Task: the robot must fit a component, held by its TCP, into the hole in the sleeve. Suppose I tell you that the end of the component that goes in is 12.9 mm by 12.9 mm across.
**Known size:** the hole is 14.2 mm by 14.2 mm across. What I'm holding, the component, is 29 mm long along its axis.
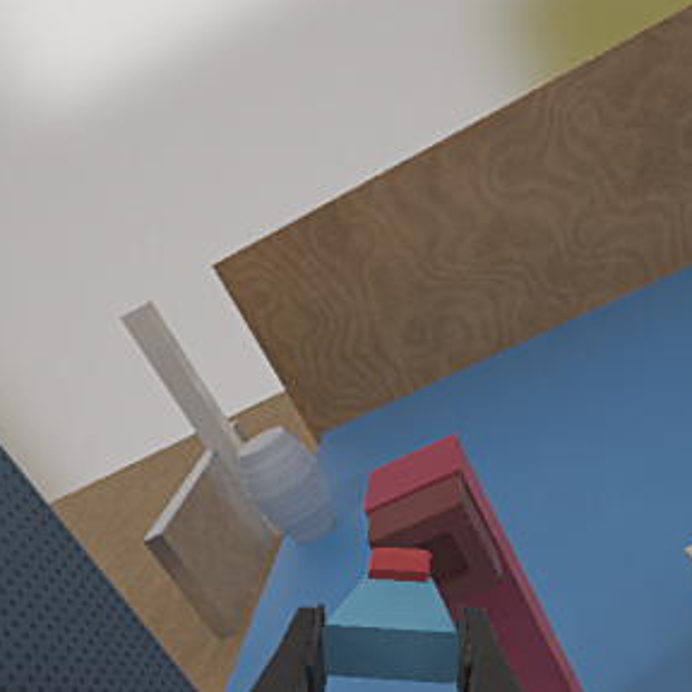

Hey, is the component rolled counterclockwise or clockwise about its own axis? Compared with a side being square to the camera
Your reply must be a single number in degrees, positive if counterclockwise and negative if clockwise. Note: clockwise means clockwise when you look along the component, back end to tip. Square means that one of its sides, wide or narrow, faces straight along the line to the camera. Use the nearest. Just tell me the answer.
5
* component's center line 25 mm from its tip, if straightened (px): [399, 639]
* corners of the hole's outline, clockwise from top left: [398, 552], [449, 530], [473, 574], [422, 595]

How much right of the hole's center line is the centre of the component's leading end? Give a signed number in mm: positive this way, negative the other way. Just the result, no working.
-8

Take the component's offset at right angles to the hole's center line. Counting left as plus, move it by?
-8 mm
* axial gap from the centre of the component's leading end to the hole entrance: 18 mm
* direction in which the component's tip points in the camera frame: [0.06, -0.49, 0.87]

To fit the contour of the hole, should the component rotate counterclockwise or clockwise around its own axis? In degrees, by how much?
counterclockwise, 28 degrees

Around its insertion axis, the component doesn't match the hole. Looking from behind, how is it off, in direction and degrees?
Clockwise by 28°
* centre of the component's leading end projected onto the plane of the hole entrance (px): [402, 532]

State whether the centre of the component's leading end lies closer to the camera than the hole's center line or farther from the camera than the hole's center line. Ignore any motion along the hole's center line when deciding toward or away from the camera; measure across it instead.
closer
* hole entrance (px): [436, 563]

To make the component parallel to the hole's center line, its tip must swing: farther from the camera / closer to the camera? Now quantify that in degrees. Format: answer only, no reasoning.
farther, 2 degrees
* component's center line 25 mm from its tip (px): [391, 642]

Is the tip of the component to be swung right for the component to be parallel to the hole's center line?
no

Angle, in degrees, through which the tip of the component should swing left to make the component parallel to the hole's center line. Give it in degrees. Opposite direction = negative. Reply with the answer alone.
3
